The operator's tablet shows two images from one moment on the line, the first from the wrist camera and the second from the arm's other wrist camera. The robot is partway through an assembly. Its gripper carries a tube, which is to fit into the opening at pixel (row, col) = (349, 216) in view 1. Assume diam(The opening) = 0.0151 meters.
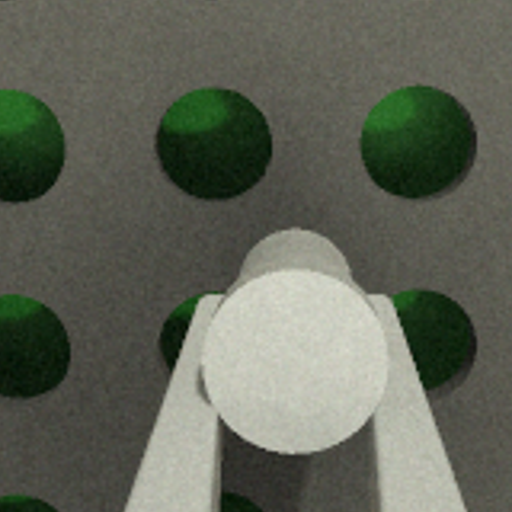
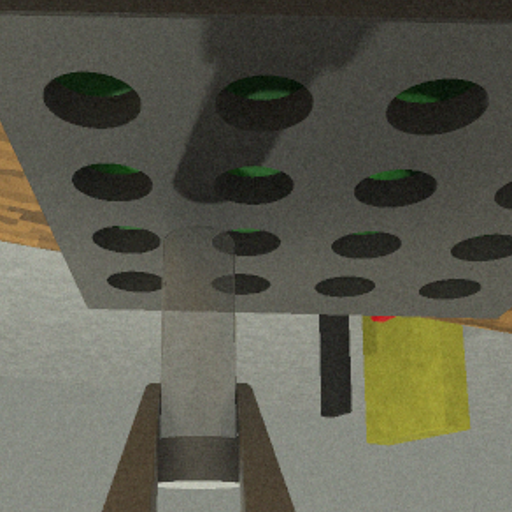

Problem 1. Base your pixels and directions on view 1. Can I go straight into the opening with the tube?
Not yet. Shift the tube 10.1 mm left and 9.6 mm down in the image. Then slide it straight in.
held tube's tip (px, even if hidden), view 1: (295, 284)
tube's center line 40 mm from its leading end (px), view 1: (295, 346)
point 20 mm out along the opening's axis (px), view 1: (211, 385)
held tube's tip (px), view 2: (198, 238)
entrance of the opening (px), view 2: (253, 186)
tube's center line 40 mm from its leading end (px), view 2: (198, 444)
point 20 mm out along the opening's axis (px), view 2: (252, 287)
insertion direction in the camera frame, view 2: [0.03, -0.95, 0.30]
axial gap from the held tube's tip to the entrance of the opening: 6.6 mm
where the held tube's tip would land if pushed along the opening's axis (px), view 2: (199, 207)
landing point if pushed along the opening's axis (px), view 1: (293, 276)
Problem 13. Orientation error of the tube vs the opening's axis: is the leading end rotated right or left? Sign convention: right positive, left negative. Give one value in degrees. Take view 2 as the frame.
-2
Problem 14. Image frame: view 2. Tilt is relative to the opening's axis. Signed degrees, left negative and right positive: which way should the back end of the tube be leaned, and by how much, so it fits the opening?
-2°
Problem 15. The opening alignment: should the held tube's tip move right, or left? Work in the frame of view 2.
right
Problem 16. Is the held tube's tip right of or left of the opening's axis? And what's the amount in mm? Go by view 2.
left, 10.3 mm
